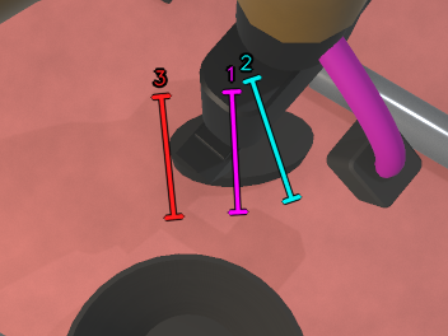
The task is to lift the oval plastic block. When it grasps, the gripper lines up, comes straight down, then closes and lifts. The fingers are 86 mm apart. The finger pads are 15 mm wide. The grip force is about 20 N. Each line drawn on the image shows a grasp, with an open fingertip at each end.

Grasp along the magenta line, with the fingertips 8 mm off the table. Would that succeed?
Yes
